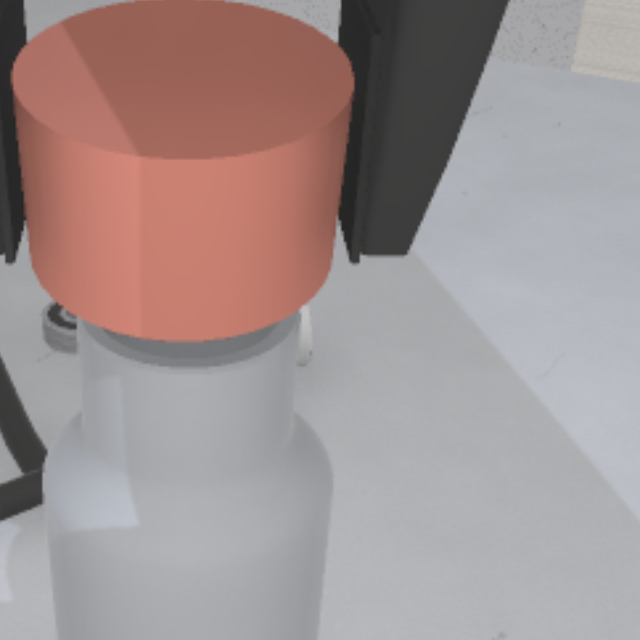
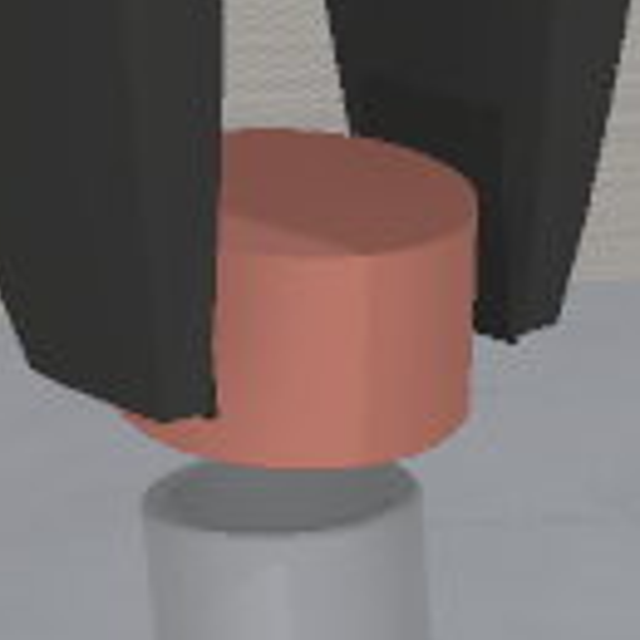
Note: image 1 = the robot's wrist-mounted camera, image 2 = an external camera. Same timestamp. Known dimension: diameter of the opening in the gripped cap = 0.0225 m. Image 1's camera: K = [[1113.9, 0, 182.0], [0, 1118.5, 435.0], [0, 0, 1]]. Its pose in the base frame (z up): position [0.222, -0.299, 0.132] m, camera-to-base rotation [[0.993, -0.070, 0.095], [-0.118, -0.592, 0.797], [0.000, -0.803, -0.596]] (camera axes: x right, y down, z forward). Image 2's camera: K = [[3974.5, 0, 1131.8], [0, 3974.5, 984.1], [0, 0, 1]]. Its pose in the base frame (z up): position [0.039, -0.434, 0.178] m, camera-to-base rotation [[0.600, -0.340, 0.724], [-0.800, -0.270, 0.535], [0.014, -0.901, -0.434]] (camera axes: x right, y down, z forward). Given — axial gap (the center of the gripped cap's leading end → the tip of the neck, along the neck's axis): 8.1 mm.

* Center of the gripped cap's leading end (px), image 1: (181, 247)
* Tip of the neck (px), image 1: (188, 308)
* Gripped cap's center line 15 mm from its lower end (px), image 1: (183, 86)
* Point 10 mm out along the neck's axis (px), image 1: (188, 210)
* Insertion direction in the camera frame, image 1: [0.00, 0.80, 0.60]
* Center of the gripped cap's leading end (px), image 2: (292, 399)
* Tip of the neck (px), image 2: (281, 490)
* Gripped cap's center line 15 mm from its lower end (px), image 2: (294, 209)
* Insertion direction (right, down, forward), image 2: [-0.01, 0.90, 0.43]
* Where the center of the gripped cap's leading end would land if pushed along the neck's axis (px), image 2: (300, 502)
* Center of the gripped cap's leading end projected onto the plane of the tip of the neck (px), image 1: (181, 327)
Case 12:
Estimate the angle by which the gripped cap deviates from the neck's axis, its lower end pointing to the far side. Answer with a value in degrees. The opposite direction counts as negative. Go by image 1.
8
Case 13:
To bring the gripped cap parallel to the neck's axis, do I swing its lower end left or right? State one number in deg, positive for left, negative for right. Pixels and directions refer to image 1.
-1
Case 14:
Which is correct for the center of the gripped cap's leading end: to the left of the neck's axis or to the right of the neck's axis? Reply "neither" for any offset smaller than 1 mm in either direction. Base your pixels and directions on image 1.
neither
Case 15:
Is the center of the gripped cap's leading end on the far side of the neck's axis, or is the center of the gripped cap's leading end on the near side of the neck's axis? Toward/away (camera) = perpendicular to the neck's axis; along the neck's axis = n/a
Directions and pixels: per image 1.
Near side
